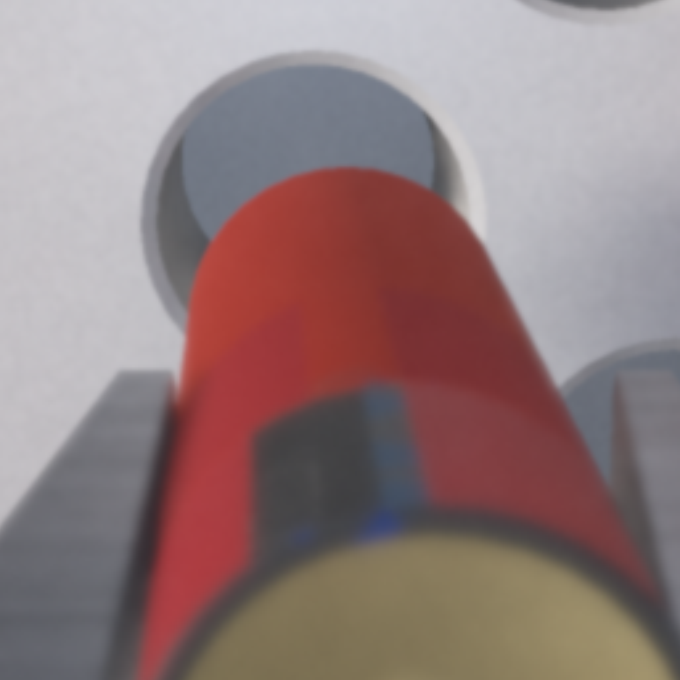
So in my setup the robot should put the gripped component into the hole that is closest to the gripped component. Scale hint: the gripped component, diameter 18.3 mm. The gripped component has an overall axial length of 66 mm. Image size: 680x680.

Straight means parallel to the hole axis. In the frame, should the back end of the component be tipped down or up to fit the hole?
up
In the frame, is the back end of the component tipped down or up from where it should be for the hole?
down
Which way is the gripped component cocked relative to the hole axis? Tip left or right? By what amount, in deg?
1° left
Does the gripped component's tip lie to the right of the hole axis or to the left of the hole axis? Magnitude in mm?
1.7 mm right
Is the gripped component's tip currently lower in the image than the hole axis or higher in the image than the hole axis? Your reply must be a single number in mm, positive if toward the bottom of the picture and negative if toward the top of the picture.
+4.0
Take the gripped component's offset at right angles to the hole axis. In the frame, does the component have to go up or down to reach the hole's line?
It has to go up in the frame.
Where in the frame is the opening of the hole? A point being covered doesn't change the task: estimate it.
[313, 223]
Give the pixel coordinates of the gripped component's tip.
[346, 320]
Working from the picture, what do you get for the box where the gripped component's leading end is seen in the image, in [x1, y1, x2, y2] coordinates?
[189, 165, 502, 471]
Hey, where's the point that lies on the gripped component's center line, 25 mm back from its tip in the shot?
[366, 437]
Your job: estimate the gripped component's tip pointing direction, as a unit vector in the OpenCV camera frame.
[-0.06, -0.17, 0.98]
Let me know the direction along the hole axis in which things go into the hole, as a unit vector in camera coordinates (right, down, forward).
[-0.05, -0.12, 0.99]
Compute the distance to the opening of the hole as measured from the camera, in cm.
14.7 cm
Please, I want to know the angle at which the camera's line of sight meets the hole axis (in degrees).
7
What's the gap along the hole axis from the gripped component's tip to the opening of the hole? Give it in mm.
Unclear when looking along the axis: probably 10 to 26 mm. A side view would help.
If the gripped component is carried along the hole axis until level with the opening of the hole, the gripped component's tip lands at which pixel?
[341, 285]
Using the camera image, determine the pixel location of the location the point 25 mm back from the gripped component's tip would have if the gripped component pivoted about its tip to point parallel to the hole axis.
[359, 410]
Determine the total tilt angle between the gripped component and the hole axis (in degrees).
3
